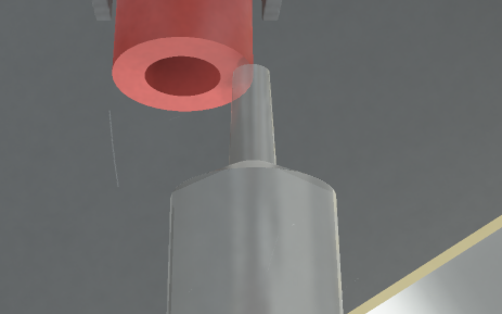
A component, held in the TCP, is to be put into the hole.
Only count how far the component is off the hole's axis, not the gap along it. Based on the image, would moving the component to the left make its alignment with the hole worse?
No
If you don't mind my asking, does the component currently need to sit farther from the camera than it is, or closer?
farther
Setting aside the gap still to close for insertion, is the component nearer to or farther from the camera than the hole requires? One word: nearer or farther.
nearer
